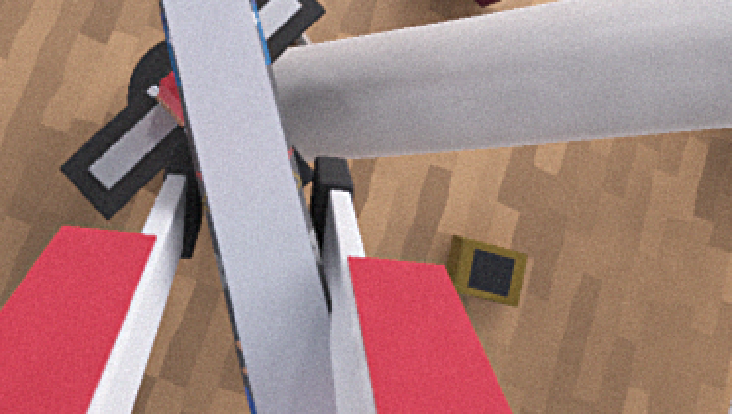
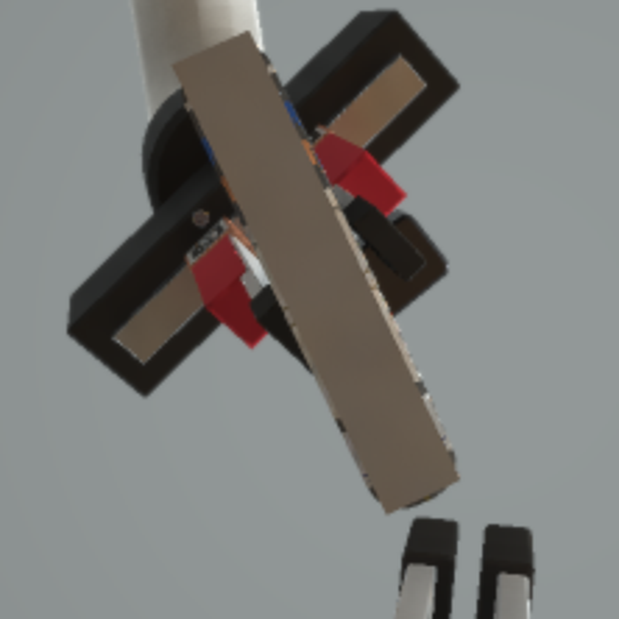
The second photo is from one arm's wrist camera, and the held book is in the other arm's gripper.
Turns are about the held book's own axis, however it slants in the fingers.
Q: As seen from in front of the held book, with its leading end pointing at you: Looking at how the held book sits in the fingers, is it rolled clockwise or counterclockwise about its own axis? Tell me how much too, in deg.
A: 20° clockwise
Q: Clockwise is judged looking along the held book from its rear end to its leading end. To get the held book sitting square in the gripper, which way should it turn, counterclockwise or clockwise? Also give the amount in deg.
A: 20° clockwise
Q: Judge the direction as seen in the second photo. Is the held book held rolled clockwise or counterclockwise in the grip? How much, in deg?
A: 20° clockwise
